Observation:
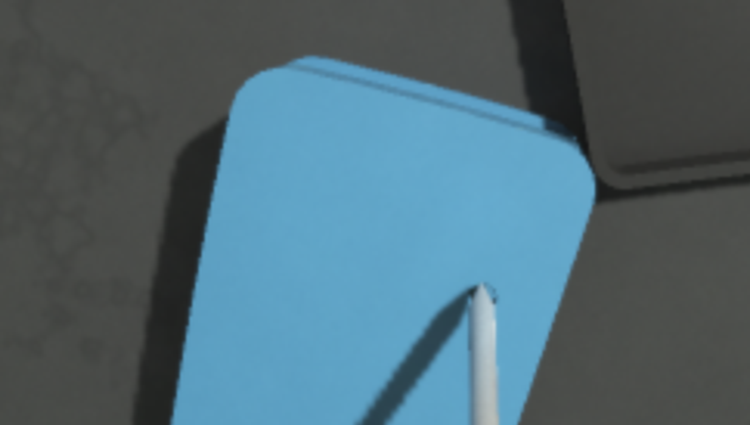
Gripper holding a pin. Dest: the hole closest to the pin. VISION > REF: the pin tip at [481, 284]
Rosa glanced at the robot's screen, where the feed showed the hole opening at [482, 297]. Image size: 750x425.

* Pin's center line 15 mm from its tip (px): [482, 344]
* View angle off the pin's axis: 38 degrees
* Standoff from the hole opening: 2.7 mm
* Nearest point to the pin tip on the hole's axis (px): [481, 302]
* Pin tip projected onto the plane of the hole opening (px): [481, 280]

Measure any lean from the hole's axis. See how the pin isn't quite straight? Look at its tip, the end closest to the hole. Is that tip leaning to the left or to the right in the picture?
Left

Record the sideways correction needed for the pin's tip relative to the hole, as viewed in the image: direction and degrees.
Right, 4°

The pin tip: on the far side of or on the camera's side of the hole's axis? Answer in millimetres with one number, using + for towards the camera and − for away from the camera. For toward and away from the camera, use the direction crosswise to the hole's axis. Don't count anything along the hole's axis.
3.1

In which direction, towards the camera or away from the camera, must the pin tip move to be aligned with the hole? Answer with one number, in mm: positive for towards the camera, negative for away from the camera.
-3.1

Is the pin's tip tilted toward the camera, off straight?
Yes.
